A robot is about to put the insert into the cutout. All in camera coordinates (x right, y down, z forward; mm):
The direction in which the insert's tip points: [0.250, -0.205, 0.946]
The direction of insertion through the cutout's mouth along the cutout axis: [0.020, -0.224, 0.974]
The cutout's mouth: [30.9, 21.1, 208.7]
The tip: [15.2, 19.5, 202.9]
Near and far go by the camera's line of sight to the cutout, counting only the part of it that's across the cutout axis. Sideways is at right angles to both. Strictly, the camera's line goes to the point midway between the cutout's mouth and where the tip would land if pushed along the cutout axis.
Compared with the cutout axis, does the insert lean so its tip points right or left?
Right
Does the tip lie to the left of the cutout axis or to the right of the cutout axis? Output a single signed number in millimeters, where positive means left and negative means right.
14
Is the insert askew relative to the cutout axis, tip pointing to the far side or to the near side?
Far side
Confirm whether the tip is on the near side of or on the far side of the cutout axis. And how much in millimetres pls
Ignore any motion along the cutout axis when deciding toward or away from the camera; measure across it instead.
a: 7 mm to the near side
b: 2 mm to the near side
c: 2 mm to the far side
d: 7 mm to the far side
a
